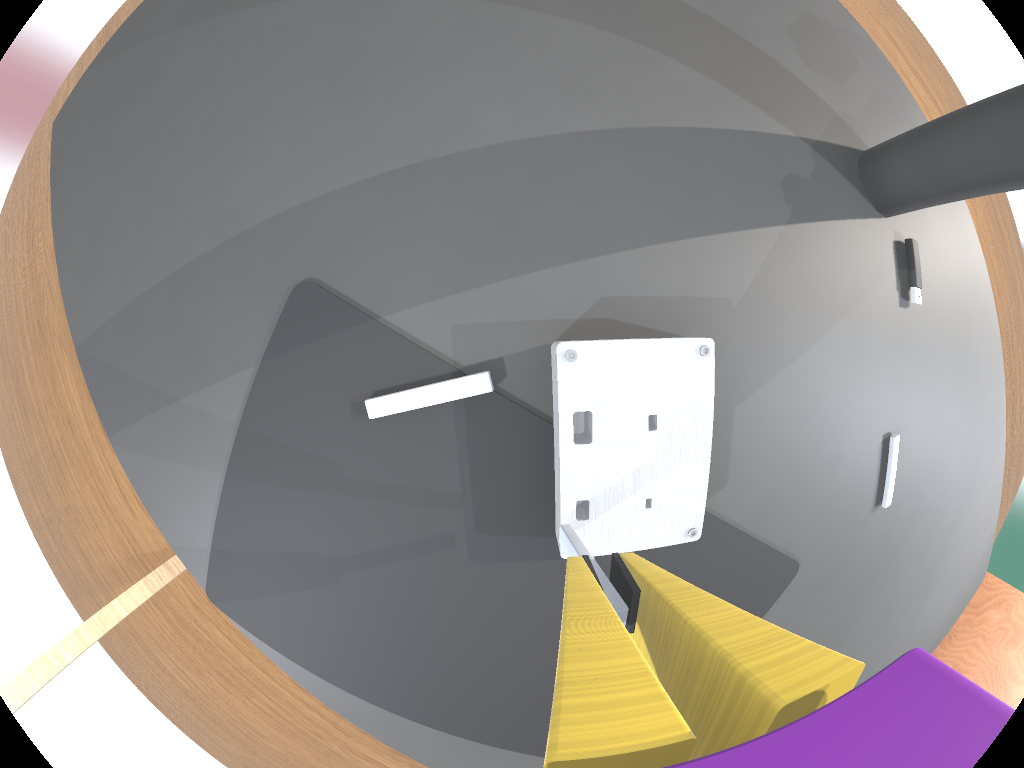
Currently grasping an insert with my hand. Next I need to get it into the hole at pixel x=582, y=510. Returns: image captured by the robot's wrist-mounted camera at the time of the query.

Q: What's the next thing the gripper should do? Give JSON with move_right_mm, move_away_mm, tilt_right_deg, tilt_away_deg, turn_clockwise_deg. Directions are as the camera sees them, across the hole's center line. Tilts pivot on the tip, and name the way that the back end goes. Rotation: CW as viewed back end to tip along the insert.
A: {"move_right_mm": 10.3, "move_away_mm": -5.2, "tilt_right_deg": -9, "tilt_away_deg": -2, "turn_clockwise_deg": -3}

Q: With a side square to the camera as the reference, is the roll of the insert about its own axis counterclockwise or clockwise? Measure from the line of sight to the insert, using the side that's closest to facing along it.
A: Clockwise
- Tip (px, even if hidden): (564, 533)
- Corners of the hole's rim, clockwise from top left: (576, 501), (589, 500), (588, 520), (576, 521)
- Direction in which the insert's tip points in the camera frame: [-0.16, -0.09, 0.98]
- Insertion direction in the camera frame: [-0.01, -0.11, 0.99]
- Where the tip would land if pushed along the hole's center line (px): (563, 528)
